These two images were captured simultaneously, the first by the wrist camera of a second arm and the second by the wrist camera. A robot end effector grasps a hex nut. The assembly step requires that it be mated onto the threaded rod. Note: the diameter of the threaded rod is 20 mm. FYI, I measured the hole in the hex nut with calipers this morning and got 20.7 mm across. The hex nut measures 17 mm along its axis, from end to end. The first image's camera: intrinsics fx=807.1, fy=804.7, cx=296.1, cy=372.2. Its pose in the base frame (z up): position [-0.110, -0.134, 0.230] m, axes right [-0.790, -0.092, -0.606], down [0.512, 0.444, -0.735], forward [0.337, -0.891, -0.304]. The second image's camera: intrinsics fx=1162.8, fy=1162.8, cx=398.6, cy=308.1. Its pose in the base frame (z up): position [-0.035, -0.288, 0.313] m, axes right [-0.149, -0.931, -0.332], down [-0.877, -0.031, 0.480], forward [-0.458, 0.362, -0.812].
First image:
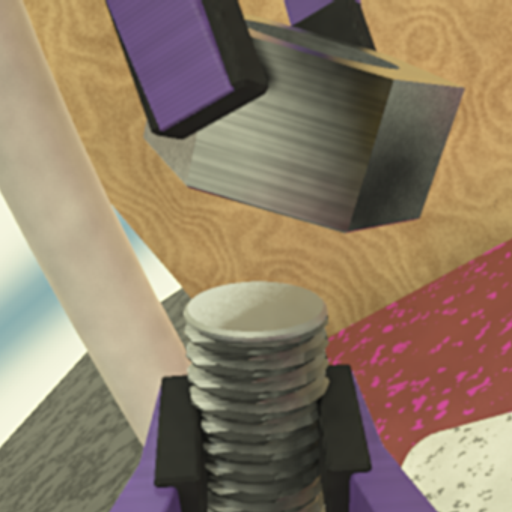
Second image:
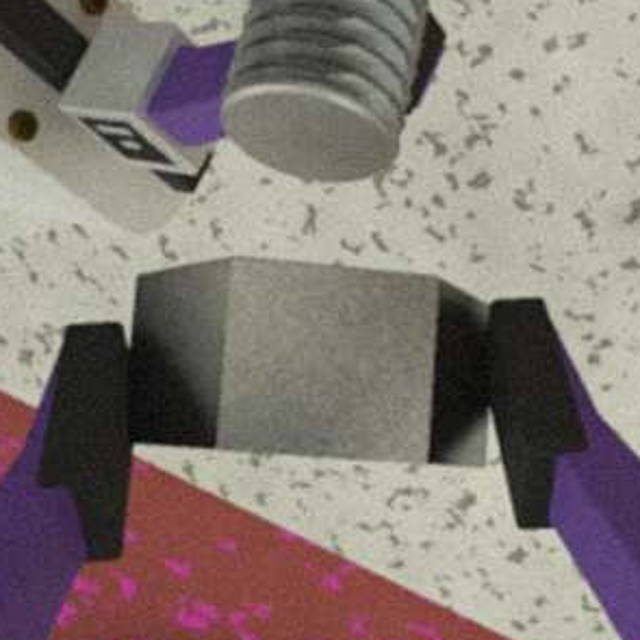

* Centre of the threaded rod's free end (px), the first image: (255, 304)
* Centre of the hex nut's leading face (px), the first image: (281, 180)
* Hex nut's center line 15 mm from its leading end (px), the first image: (313, 60)
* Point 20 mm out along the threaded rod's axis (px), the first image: (251, 153)
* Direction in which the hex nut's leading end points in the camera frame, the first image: [-0.26, 0.86, 0.44]
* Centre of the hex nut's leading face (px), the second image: (320, 289)
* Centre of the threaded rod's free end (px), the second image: (307, 140)
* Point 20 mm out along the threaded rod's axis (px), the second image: (266, 311)
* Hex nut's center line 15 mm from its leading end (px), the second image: (308, 436)
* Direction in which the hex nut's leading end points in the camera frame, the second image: [0.07, -0.99, 0.14]
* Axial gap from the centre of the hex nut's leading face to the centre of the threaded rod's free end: 15.9 mm
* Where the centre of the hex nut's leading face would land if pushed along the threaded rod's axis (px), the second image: (349, 156)
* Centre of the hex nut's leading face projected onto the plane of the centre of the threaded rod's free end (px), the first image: (283, 295)
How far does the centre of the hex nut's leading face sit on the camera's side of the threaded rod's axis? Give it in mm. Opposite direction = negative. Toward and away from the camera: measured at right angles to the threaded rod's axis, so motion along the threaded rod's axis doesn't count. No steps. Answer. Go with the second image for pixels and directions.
-1.2
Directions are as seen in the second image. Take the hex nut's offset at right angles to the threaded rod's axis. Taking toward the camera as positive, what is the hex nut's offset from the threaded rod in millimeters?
-1.2 mm
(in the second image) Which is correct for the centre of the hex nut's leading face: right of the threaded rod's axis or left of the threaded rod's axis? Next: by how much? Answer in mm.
Right, 4.8 mm
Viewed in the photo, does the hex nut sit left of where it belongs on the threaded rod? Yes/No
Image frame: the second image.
No
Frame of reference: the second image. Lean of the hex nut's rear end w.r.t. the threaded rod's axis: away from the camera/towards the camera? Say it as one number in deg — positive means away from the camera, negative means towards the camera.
13.2
